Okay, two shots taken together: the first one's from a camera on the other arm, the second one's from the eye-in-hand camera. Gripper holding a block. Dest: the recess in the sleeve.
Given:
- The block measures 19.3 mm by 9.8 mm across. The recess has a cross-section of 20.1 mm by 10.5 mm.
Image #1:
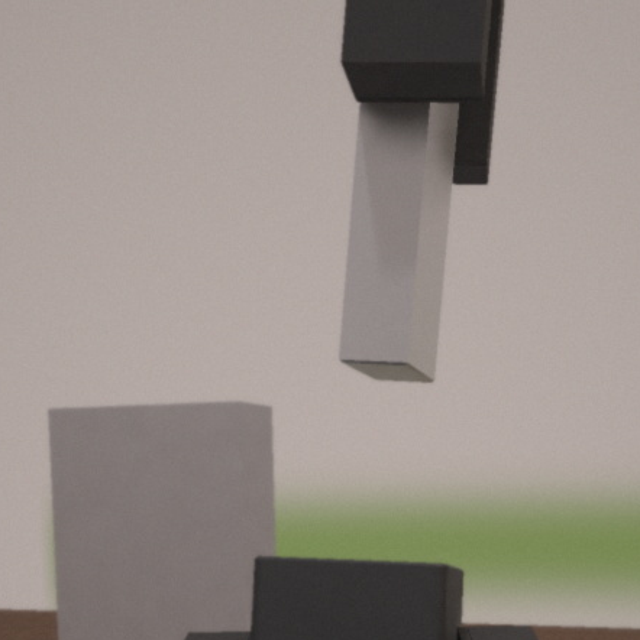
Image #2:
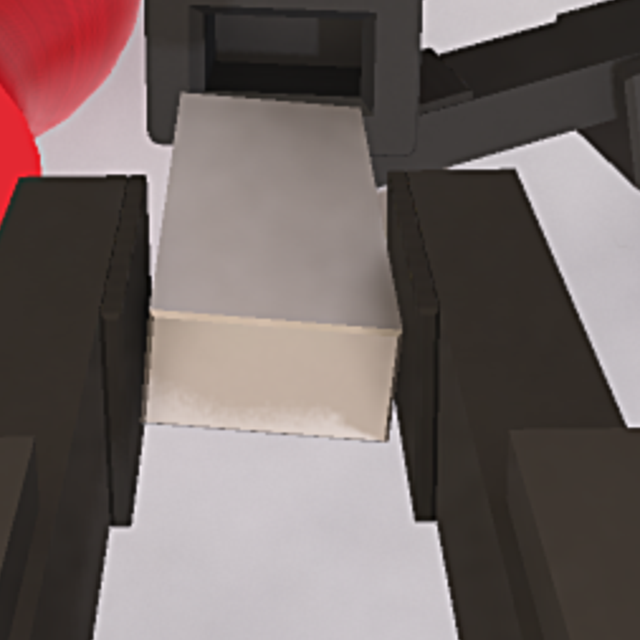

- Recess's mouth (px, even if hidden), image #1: (370, 563)
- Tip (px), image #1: (389, 373)
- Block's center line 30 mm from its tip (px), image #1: (407, 165)
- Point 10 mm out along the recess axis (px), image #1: (373, 495)
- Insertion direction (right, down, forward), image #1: [-0.04, 1.00, -0.07]
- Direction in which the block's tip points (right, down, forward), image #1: [-0.08, 0.99, 0.06]
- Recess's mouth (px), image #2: (281, 60)
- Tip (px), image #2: (266, 141)
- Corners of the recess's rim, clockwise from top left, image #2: (201, 18), (361, 25), (359, 103), (202, 95)
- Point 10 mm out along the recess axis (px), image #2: (272, 91)
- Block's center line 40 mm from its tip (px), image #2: (269, 318)
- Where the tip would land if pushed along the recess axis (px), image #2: (290, 47)
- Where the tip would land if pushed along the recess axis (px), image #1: (381, 563)
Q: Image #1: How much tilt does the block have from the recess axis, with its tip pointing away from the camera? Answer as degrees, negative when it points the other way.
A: 7
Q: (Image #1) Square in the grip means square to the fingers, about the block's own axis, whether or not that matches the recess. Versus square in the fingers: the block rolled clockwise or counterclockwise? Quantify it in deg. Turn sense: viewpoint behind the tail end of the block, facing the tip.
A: Clockwise, 6°
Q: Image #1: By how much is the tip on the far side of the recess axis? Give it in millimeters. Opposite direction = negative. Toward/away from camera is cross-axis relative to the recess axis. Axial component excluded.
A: -1.4
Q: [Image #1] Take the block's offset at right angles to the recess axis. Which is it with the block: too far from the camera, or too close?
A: Too close to the camera, 1.4 mm.
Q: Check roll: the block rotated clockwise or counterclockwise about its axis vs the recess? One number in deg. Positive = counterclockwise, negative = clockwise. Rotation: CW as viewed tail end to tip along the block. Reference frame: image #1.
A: -5
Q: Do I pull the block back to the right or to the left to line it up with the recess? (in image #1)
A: left
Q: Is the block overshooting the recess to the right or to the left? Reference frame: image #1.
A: right
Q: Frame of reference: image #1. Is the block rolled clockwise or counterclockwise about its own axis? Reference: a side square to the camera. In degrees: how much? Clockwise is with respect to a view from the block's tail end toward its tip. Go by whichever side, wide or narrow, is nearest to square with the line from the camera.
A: Clockwise, 14°
